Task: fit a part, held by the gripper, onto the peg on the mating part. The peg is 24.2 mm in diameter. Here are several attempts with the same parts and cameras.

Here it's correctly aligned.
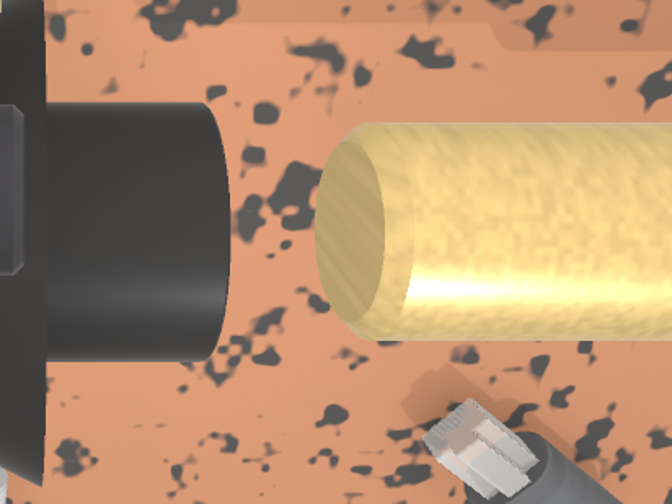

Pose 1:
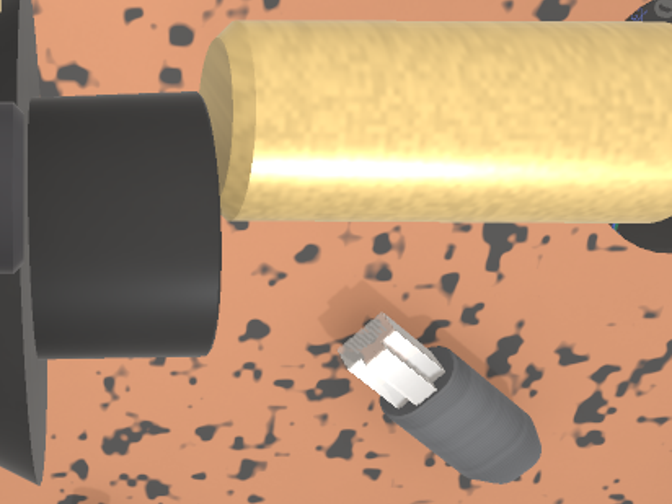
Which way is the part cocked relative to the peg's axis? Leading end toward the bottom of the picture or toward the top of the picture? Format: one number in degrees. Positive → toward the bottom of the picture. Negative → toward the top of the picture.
-2
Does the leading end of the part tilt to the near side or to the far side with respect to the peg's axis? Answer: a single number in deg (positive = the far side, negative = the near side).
-3
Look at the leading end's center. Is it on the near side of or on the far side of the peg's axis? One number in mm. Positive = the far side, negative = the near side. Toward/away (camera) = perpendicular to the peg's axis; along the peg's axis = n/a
-11.3
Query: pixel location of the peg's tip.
(213,121)

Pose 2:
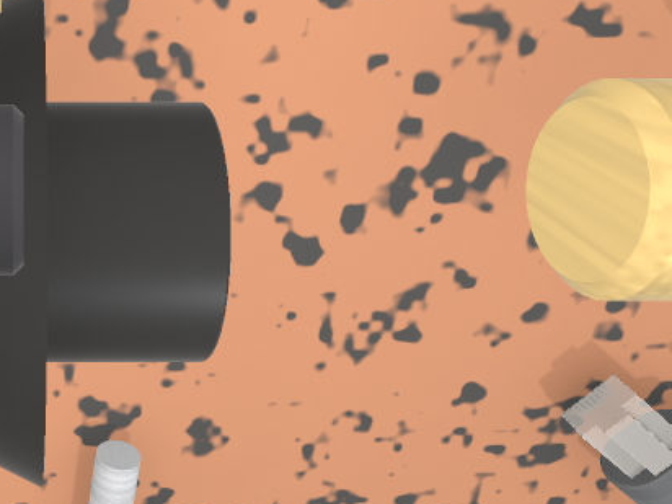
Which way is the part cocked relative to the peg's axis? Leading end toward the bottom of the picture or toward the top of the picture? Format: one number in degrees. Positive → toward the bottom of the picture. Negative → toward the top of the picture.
0
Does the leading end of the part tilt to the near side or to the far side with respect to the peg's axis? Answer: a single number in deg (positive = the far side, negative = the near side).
0
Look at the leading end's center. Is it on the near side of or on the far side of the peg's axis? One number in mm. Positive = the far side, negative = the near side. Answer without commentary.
2.0
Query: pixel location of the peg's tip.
(581,189)

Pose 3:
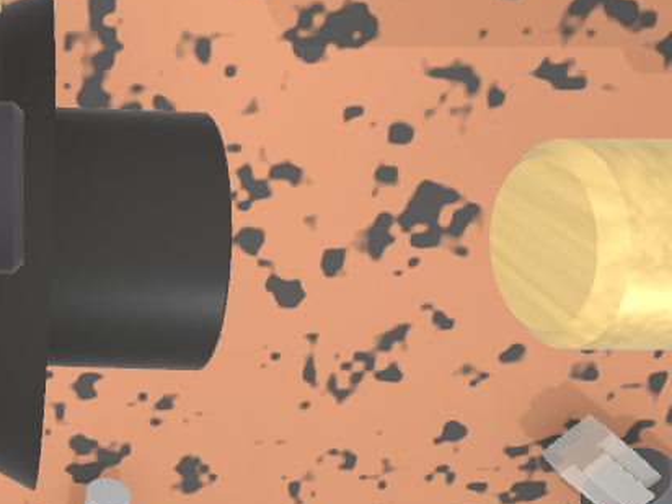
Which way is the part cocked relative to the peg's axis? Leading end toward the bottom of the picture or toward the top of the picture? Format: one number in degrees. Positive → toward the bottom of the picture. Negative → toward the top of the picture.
2
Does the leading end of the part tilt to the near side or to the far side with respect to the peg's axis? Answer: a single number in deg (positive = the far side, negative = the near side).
1
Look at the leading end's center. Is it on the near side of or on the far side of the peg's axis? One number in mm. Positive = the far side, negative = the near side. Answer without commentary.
-2.8
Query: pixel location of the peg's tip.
(538,243)

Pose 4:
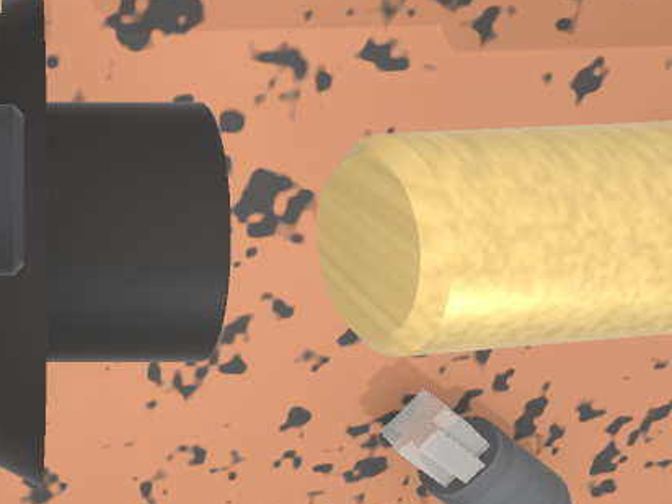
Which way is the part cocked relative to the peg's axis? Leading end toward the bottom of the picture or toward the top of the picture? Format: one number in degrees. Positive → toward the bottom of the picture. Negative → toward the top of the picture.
4
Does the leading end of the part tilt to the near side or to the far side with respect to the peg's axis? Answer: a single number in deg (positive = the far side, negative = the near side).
-8
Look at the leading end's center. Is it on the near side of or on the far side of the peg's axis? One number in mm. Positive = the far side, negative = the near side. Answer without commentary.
4.8
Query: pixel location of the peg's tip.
(363,246)

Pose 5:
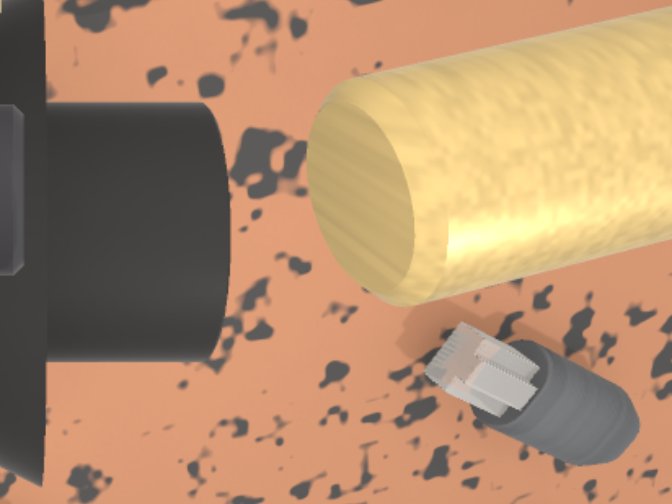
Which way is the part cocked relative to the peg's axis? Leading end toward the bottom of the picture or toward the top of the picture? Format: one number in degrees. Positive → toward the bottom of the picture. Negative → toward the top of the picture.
14
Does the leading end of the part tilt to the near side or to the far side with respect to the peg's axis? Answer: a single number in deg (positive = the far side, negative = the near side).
-5
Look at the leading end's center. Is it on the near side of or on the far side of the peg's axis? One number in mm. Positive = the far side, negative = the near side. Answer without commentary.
8.5
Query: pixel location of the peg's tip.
(354,197)

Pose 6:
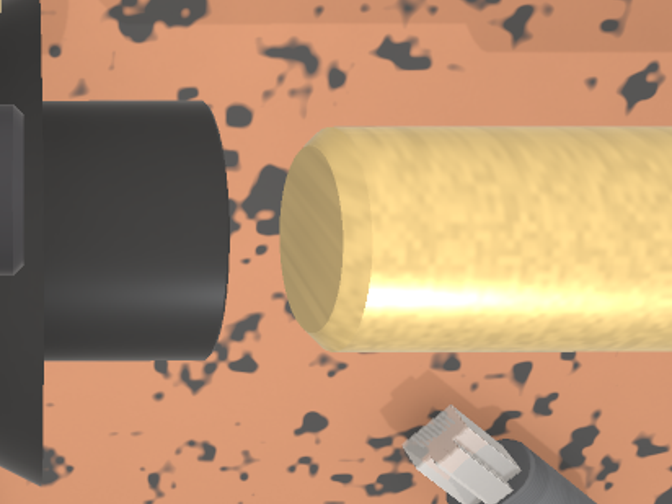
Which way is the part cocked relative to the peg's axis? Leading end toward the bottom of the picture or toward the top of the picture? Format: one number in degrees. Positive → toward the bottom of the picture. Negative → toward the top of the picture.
0
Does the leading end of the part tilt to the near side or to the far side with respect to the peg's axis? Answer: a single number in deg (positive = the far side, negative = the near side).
0
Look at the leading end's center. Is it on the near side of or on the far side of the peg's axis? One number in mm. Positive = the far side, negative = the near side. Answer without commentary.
2.5
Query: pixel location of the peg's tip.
(307,238)

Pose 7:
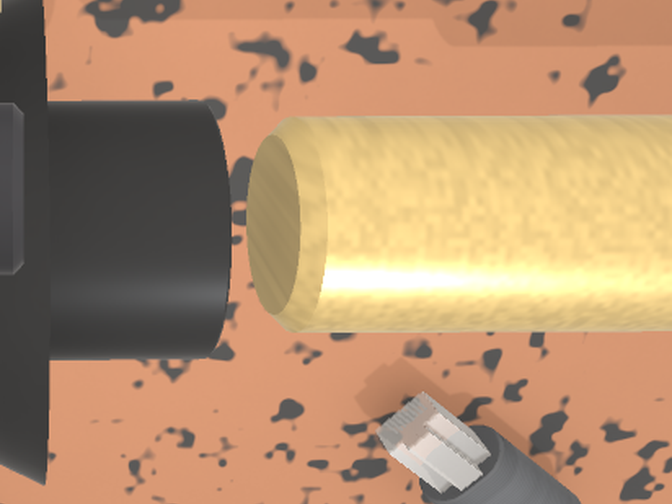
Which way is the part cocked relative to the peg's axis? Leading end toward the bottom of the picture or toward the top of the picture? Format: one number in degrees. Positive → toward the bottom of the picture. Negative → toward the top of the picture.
0
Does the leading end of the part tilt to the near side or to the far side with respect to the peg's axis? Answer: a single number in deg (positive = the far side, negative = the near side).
0
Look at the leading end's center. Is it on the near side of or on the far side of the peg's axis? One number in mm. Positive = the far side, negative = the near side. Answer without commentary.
-0.5
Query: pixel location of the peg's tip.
(270,224)
